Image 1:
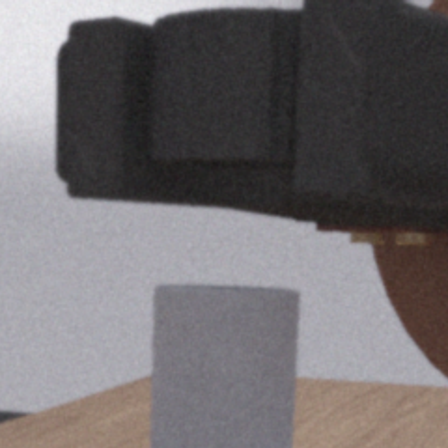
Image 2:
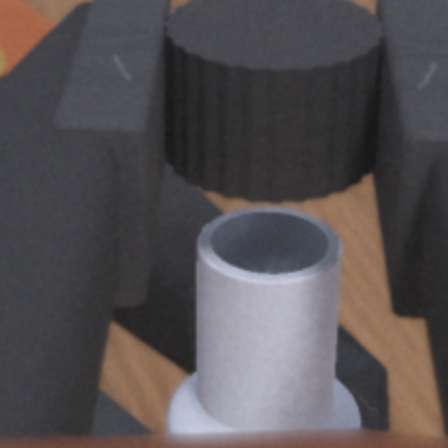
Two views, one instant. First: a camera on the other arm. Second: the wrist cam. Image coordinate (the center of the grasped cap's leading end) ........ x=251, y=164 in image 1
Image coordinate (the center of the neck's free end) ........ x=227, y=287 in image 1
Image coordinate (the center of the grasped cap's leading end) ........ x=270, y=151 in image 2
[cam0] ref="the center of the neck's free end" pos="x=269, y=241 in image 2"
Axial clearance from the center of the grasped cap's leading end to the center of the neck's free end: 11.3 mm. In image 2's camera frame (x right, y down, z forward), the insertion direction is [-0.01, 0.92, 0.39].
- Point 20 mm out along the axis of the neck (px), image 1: x=235, y=64
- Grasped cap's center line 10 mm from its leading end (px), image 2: x=273, y=50
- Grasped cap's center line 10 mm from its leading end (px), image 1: x=255, y=52
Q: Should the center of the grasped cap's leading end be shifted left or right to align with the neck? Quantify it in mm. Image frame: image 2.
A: 0.2 mm right
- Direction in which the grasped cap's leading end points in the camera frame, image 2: [-0.01, 0.92, 0.39]
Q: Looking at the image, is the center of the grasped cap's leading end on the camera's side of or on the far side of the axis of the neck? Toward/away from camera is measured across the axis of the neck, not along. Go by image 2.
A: Camera's side
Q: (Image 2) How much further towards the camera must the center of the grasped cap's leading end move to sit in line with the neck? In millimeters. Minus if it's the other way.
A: -3.0
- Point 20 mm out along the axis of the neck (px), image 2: x=275, y=51
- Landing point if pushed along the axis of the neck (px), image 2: x=267, y=258
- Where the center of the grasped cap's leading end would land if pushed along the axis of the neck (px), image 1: x=246, y=287
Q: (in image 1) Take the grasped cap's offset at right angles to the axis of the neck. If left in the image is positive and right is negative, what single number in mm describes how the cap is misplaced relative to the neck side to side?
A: -1.8 mm
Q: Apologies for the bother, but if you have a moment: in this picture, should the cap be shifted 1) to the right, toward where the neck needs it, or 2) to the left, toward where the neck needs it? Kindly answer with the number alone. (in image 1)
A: 2
